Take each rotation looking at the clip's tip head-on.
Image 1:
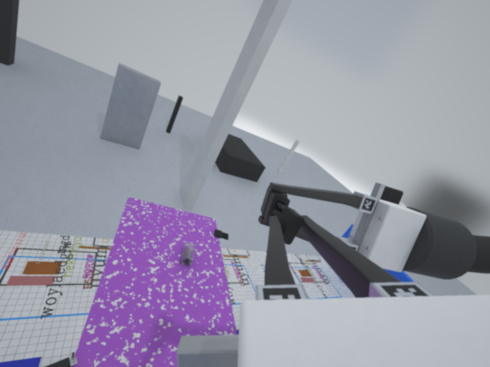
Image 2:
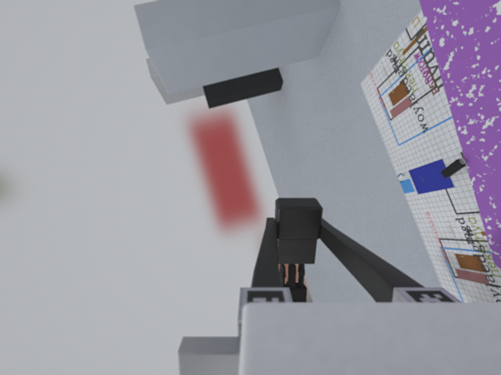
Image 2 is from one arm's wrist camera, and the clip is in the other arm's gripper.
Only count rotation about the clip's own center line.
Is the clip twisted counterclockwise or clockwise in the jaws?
Counterclockwise
